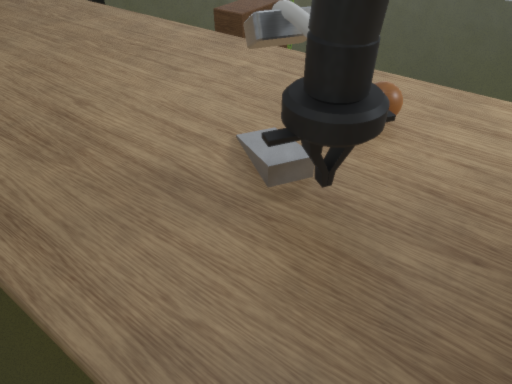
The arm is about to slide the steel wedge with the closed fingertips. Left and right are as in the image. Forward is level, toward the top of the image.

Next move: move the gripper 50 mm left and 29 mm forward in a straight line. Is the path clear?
No
